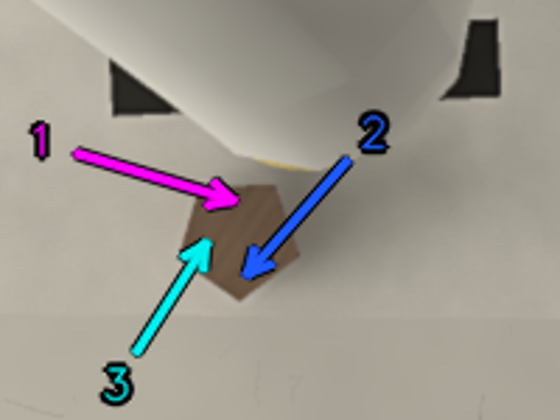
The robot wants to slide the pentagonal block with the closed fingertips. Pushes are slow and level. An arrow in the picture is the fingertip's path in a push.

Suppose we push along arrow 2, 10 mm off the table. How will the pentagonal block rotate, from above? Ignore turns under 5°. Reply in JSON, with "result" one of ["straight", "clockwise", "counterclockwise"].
{"result": "clockwise"}
